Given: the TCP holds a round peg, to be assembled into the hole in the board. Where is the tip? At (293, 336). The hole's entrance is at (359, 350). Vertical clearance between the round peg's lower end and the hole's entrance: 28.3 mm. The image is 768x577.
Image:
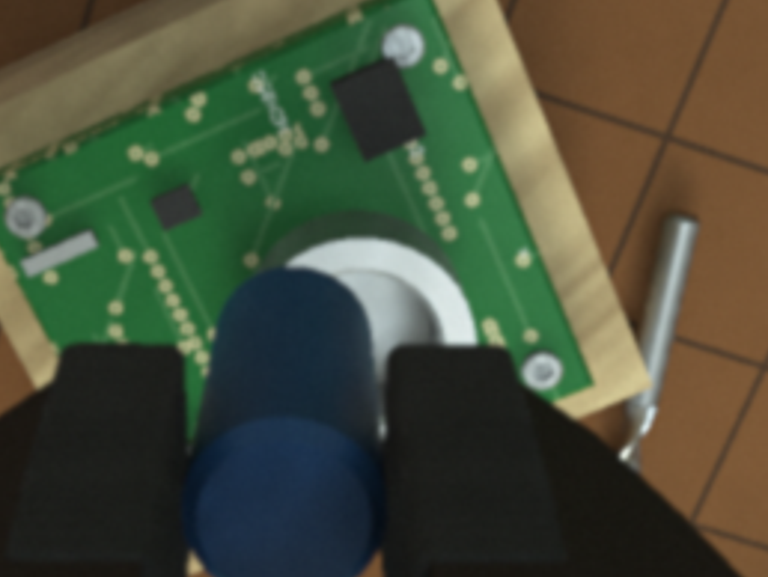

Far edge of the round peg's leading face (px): (298, 397)
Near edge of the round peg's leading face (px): (289, 274)
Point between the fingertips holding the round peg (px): (285, 452)
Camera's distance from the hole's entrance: 18.1 cm
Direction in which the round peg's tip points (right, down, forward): [0.03, -0.33, 0.94]
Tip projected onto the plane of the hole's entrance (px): (293, 252)
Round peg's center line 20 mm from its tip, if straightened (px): (293, 416)
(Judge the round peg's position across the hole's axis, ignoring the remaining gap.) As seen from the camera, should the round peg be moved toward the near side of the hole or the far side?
far
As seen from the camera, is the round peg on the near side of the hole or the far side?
near
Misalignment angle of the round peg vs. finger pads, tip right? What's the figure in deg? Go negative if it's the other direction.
+1
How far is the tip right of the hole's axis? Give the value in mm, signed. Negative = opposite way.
-7.0
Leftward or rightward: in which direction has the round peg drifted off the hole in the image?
Leftward
